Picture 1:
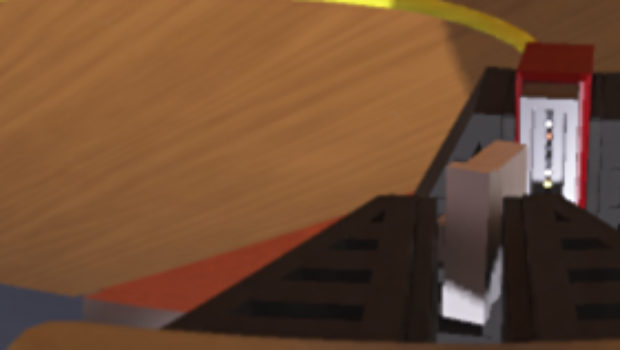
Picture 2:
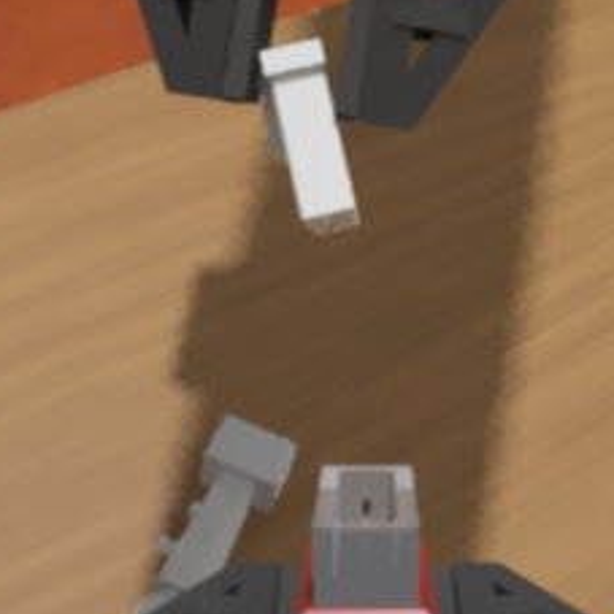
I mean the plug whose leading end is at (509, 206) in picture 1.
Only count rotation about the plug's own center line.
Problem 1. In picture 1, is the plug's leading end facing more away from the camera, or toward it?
Away

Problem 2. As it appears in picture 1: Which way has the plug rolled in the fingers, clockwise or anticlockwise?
Clockwise

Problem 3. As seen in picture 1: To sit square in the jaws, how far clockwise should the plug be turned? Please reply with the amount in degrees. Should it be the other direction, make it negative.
-2

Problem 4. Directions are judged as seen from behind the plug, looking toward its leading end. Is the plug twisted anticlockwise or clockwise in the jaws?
Clockwise

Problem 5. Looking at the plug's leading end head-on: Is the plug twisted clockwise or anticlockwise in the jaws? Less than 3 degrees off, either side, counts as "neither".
neither
